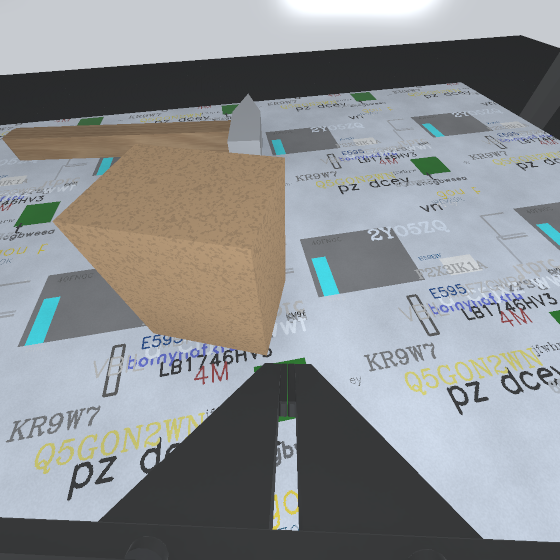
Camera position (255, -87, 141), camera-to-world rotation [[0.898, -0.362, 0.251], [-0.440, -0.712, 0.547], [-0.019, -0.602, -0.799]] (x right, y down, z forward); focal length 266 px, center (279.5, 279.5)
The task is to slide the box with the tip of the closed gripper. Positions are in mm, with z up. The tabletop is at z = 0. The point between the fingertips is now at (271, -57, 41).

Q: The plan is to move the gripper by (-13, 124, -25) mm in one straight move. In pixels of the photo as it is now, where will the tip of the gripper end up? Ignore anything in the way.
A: (188, 228)

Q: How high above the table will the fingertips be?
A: 17 mm

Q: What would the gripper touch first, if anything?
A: The box
